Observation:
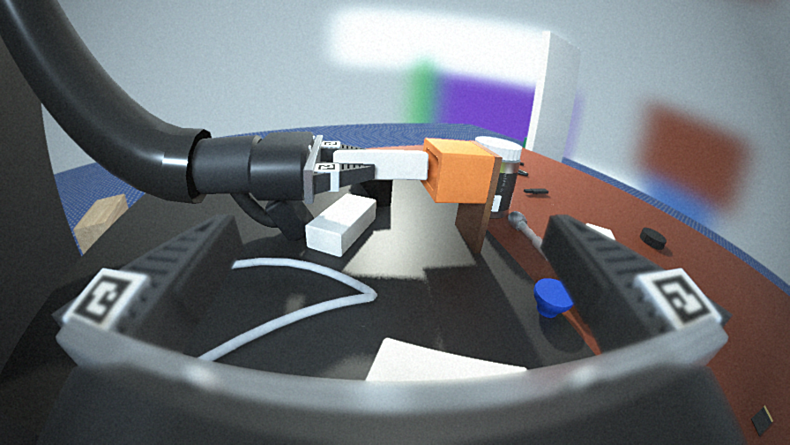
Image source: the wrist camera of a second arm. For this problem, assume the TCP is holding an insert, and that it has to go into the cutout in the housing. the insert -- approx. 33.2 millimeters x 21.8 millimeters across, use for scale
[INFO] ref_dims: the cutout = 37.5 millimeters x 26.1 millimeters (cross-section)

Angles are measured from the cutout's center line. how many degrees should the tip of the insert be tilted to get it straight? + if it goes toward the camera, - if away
-5.5°
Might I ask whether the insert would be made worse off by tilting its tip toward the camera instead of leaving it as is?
Yes
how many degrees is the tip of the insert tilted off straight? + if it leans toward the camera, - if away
+5.5°
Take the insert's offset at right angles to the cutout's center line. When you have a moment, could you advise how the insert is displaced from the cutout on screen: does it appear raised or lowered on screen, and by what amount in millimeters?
Raised, 2.8 mm
